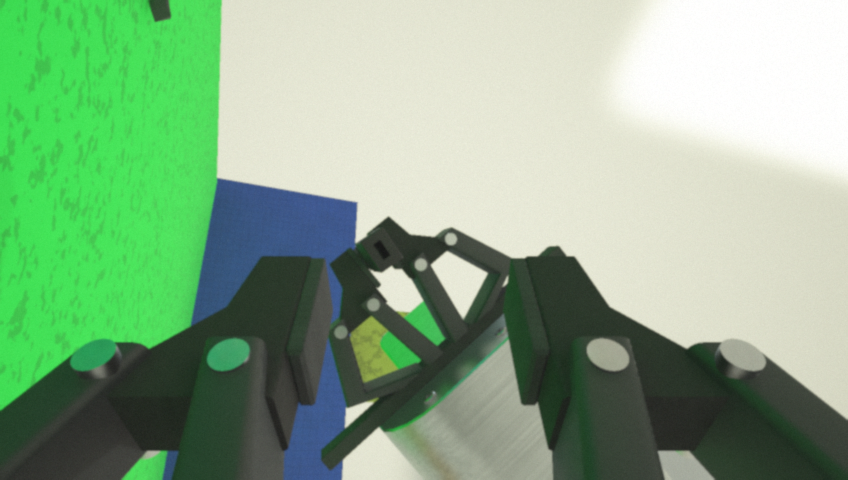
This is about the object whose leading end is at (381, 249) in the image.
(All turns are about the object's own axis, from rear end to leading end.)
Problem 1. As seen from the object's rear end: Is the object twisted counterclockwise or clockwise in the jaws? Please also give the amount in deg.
5° counterclockwise
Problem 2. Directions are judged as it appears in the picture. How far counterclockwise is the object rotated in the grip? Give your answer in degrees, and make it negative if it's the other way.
-5
